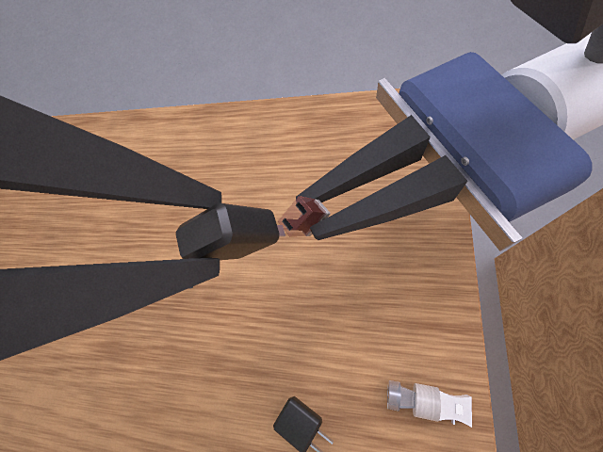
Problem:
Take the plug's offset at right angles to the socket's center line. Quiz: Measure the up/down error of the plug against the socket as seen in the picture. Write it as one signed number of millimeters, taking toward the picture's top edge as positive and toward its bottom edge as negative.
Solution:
-10.8 mm
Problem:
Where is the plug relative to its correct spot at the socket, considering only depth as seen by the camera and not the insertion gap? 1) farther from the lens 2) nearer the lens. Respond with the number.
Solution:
1
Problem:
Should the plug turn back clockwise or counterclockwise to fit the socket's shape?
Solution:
counterclockwise
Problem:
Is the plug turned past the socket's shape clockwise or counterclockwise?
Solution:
clockwise
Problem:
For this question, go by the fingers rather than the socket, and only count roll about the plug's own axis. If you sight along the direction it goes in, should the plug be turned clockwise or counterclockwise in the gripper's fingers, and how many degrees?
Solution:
Clockwise, 21 degrees
